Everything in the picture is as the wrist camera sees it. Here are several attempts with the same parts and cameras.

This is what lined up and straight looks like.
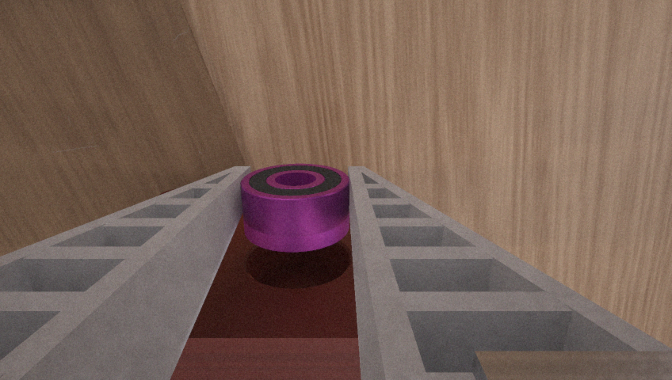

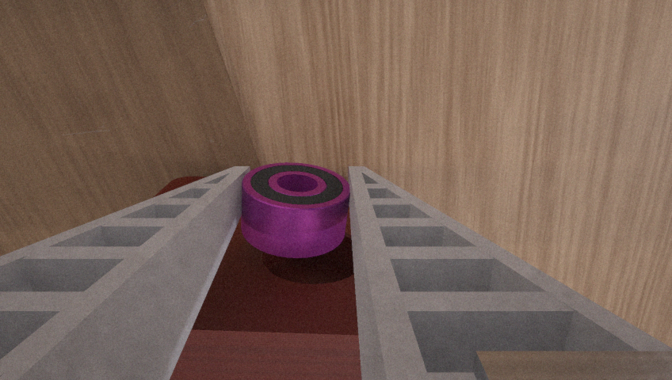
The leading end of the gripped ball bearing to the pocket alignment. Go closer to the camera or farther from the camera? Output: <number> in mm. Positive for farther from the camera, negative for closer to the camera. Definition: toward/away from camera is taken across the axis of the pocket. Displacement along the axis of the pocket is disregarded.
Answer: 0.1
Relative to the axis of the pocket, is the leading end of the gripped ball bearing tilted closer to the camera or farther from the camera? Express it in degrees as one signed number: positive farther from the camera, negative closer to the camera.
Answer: 3

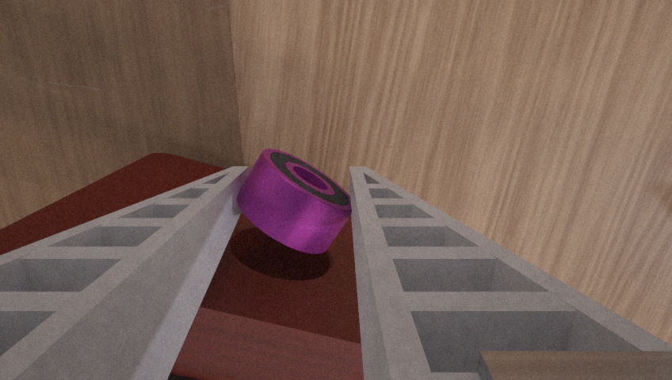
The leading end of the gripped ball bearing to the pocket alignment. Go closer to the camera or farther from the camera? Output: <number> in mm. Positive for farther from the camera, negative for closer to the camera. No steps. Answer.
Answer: 3.4
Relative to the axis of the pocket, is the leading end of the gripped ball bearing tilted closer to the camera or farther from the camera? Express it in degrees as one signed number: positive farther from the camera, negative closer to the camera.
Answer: -2
